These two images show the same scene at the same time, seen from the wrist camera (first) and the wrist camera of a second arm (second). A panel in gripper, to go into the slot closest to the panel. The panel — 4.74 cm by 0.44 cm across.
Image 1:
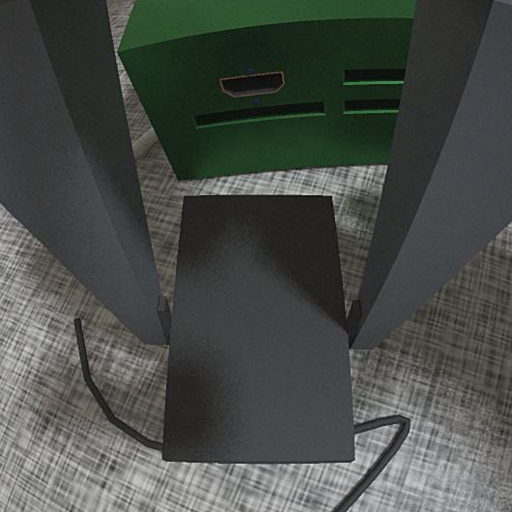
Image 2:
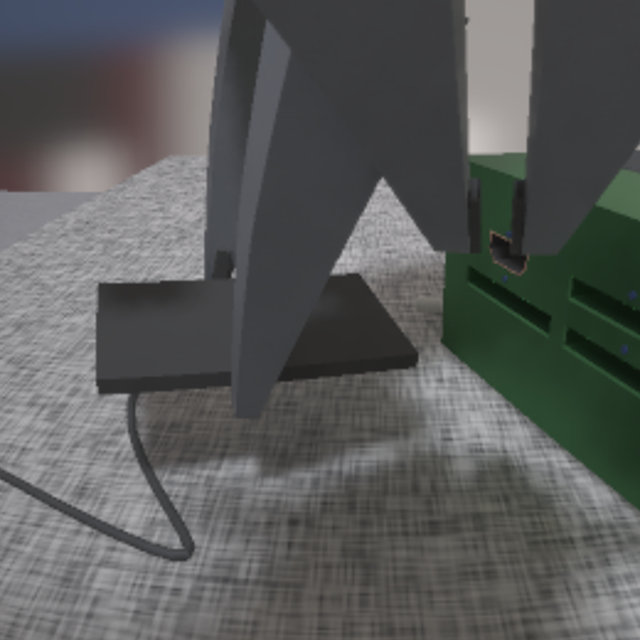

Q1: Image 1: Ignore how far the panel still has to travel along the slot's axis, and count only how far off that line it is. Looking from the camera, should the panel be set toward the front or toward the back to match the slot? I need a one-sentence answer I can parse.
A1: It should be set toward the front.
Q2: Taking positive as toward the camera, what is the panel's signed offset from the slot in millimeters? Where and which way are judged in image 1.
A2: -1 mm
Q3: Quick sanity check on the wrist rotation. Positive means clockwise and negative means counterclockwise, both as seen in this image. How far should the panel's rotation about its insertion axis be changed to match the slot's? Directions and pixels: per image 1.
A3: -8°
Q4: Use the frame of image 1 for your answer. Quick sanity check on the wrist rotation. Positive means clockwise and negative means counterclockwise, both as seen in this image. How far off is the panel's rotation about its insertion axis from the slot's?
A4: 8°
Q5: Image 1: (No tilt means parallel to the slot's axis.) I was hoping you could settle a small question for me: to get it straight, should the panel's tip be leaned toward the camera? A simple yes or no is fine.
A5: Yes
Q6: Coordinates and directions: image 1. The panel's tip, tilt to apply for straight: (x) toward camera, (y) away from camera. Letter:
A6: x
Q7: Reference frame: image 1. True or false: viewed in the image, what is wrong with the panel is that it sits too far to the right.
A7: False
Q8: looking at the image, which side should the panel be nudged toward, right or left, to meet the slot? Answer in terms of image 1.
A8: right
